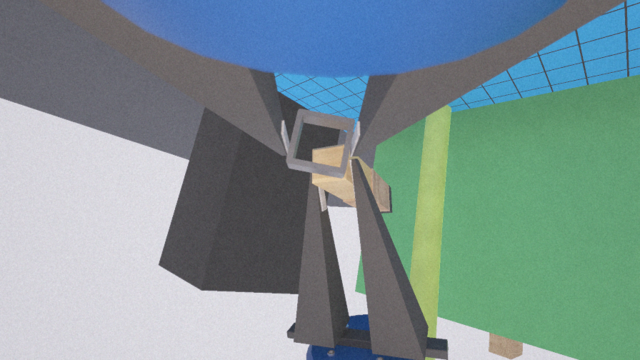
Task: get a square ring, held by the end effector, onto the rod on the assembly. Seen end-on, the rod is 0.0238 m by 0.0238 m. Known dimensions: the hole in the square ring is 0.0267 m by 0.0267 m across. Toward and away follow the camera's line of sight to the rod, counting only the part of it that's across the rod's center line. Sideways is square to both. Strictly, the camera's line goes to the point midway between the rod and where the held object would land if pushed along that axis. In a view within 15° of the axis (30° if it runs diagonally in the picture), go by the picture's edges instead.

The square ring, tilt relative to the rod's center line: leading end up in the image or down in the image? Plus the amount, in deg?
down, 16°
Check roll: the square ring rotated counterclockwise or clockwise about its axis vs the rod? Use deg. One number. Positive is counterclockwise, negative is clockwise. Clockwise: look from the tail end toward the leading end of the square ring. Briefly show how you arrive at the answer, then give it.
Across its leading end, its midline runs from [293, 141] to [348, 152]
Matched to the rod, that would run from [292, 146] to [349, 147]
So it's rolled about 11° clockwise
So: -11
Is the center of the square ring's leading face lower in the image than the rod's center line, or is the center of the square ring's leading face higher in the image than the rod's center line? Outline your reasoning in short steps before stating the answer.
Leading end at [320, 147], rod at [327, 162]
Gap along the axis ≈ 15.8 mm
Pushed straight on, it lands at [331, 155]
Its miss has a component of 7.9 px up in the image
Scale that way ≈ 1.57 px/mm
Offset = 7.9 / 1.57 = 5.0 mm
So: higher
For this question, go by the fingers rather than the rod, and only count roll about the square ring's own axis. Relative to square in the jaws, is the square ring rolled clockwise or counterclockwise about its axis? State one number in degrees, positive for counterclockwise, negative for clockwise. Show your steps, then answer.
Across its leading end, its midline runs from [293, 141] to [348, 152]
Square in the fingers, that would run from [292, 146] to [349, 147]
So it's rolled about 11° clockwise
So: -11
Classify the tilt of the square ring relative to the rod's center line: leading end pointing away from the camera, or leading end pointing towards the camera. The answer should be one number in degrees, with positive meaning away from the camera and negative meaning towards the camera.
21
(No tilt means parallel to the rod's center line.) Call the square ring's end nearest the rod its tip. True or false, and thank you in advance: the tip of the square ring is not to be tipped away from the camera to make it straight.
True
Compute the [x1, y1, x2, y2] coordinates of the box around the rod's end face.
[313, 145, 342, 179]
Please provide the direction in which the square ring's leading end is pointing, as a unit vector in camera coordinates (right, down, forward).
[-0.01, 0.25, 0.97]
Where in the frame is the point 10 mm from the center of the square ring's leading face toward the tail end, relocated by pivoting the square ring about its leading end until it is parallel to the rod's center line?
[313, 140]
